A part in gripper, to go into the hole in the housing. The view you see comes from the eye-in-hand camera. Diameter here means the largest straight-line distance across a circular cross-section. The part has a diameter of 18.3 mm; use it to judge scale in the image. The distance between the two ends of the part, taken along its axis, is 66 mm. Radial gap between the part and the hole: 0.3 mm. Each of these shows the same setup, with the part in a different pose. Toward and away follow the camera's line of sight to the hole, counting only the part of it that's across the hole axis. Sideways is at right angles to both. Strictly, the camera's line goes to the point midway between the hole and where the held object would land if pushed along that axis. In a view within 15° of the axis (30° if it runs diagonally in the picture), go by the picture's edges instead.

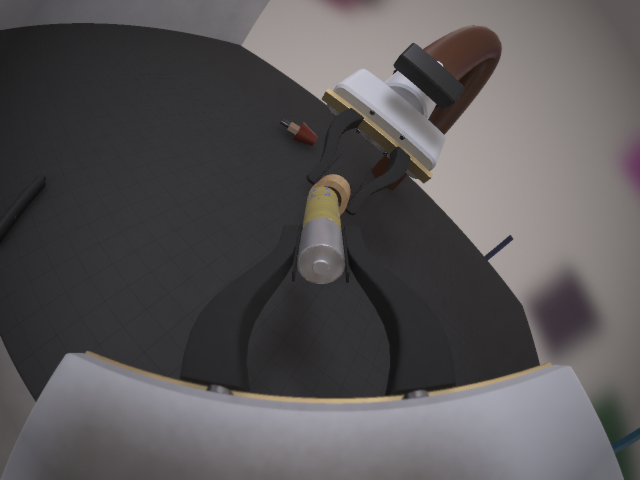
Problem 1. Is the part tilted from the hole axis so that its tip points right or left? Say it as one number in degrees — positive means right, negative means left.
-9.0
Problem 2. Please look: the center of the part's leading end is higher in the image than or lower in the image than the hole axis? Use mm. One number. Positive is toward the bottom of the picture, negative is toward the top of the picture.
-4.6
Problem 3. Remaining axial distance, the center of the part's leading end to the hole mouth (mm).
22.6 mm

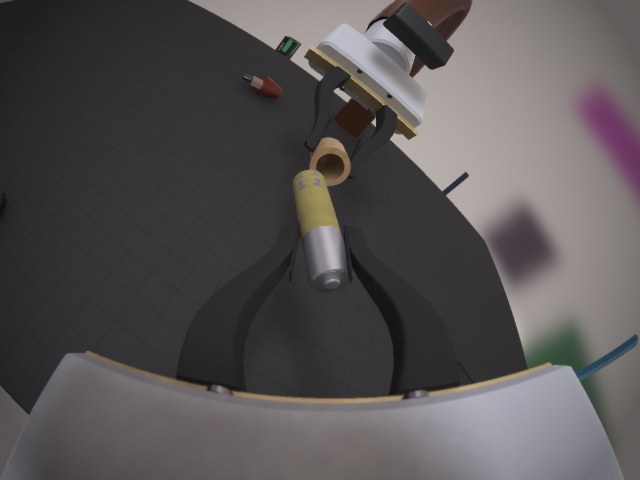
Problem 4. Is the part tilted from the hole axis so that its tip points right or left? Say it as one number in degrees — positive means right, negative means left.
-7.2
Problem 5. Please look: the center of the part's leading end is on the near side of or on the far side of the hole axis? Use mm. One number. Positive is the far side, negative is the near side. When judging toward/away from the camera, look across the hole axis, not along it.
-1.2
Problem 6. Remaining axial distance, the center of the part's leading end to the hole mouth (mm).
27.3 mm

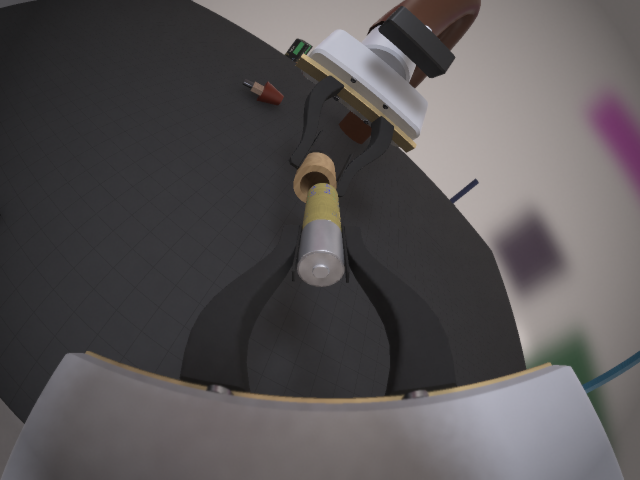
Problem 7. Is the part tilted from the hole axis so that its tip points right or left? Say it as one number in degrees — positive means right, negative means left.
0.0
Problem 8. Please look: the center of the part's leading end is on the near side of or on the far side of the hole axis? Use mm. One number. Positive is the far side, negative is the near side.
1.8
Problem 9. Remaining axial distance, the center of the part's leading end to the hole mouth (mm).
12.6 mm

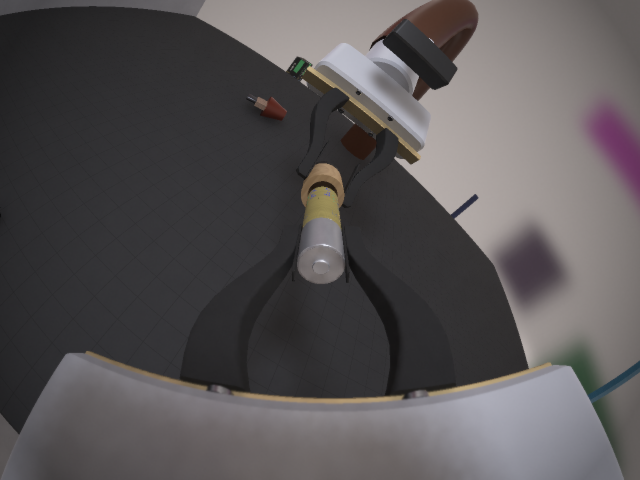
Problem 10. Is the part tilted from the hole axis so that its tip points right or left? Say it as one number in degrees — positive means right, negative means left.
0.0
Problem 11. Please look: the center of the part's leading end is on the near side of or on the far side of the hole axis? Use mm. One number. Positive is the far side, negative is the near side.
0.0
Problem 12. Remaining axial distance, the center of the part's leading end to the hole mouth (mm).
9.4 mm

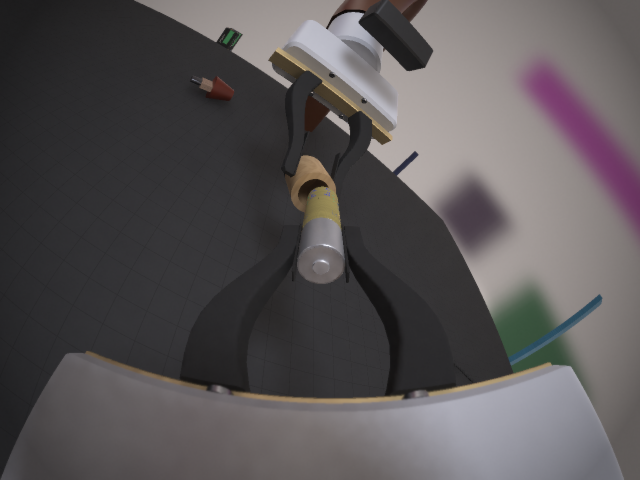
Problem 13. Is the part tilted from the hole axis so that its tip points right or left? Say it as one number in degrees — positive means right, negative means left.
10.3
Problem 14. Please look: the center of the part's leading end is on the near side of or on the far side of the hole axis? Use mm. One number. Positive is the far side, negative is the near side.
5.4
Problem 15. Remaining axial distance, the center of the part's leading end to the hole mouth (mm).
3.1 mm

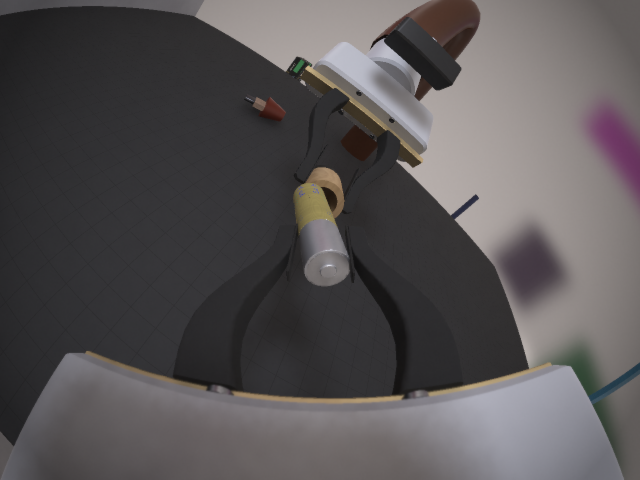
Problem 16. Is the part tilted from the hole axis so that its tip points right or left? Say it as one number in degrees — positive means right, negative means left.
-9.9
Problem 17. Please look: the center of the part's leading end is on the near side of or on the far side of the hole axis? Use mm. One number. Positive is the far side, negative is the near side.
-2.9
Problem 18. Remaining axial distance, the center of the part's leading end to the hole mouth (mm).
1.6 mm

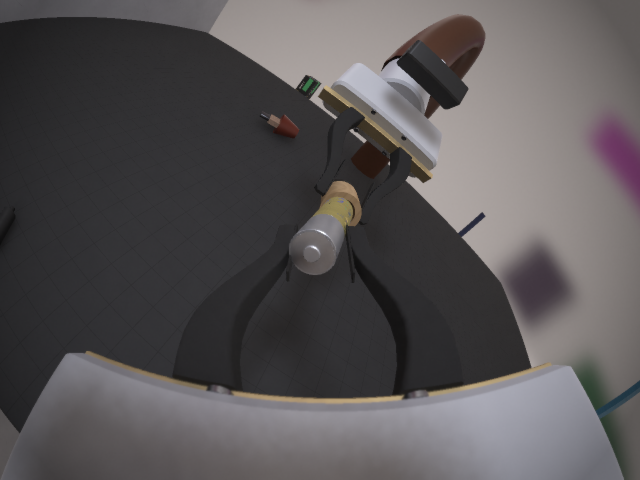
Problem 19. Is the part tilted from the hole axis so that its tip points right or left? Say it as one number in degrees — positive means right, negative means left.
8.9
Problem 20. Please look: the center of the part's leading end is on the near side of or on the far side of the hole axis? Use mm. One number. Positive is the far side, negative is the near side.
-4.3
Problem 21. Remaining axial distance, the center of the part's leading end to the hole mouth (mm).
10.4 mm

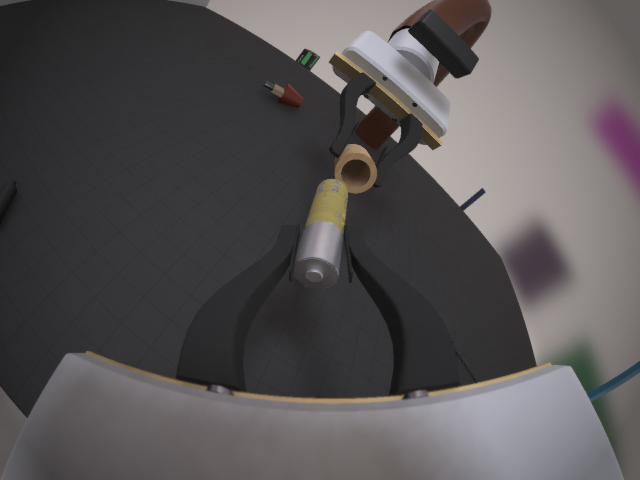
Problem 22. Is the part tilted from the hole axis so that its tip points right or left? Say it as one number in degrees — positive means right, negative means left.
7.2
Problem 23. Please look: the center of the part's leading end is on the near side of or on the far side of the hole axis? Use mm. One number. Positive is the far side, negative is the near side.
3.7
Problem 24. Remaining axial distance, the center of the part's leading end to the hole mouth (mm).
18.0 mm
